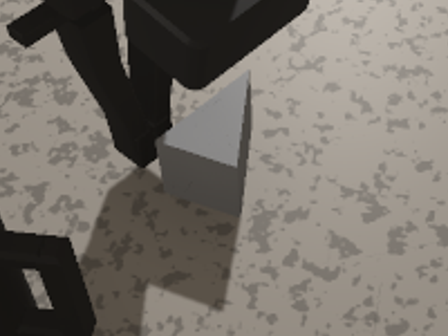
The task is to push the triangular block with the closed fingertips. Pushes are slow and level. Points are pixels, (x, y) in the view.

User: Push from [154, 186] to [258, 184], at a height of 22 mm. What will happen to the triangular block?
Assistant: It slides, and turns counterclockwise by about 20° (seen from above).
